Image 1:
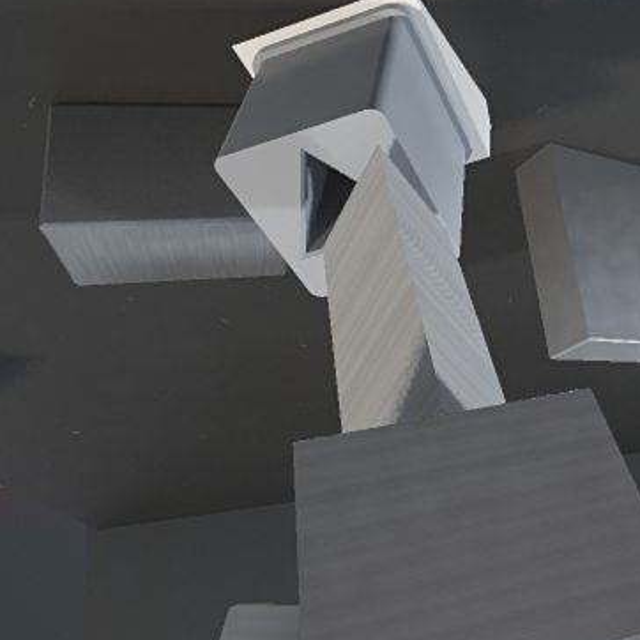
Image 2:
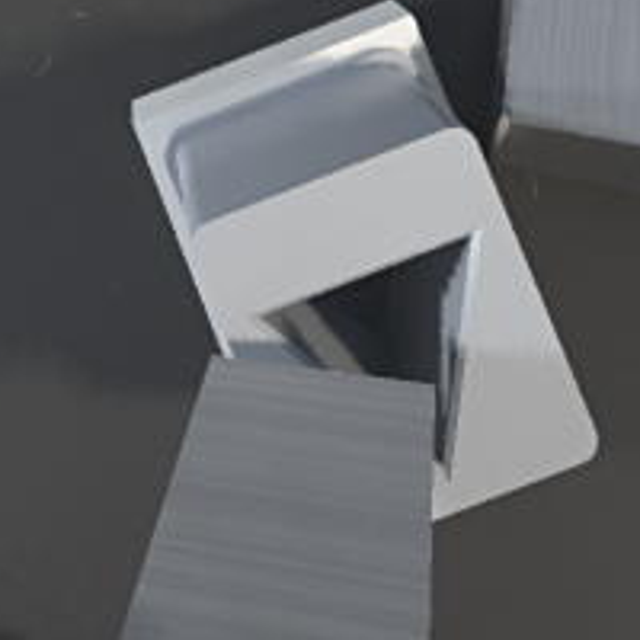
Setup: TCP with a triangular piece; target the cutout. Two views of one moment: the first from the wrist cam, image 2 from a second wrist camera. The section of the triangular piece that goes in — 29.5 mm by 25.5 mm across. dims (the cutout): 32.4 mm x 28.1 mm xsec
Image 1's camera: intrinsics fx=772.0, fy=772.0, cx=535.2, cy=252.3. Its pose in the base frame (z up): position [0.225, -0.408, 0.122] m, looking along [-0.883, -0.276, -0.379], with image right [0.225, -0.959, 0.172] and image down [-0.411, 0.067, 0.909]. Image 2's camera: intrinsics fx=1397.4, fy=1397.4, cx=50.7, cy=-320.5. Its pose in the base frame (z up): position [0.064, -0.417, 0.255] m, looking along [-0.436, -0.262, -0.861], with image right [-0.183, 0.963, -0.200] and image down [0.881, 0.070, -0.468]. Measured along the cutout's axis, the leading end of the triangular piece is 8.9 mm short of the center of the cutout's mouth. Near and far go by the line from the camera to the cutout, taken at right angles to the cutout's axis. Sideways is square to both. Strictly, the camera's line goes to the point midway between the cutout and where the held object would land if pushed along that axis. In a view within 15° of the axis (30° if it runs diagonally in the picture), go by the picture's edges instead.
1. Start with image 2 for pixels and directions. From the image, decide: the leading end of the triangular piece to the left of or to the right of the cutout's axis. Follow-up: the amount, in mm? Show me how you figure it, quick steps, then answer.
Tip at [321, 431], cutout at [392, 341]
Gap along the axis ≈ 8.9 mm
Pushed straight in, it lands at [311, 402]
Its miss has a component of 97.4 px to the left
Scale that way ≈ 7.12 px/mm
Offset = 97.4 / 7.12 = 13.7 mm
=> Left, 13.7 mm
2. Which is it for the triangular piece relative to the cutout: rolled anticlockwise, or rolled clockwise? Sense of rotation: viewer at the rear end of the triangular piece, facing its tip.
Clockwise
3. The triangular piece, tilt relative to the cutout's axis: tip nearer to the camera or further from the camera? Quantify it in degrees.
Nearer, 1°
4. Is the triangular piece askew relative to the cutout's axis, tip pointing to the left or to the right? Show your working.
Tip at [321, 431]
30 mm back along its center line: [297, 580]
If it were straight, that would be at [361, 556]
The difference has a component of 68.9 px to the left
At about 8.84 px/mm, that's 68.9 / 8.84 = 7.8 mm
Its rear end leans asin(7.8 / 30) = 15° that way, so its tip points to the right
=> Right
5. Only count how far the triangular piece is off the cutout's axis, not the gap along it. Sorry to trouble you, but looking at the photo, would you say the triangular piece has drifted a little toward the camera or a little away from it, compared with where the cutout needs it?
away
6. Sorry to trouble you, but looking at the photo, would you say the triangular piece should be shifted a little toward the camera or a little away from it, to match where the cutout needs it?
toward
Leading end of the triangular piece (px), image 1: [383, 209]
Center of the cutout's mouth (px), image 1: [343, 212]
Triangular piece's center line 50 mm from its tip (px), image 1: [417, 356]
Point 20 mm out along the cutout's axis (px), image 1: [330, 268]
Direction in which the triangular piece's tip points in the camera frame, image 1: [-0.27, -0.57, 0.77]
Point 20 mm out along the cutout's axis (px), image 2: [424, 405]
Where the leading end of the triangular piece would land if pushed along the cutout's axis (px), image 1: [387, 185]
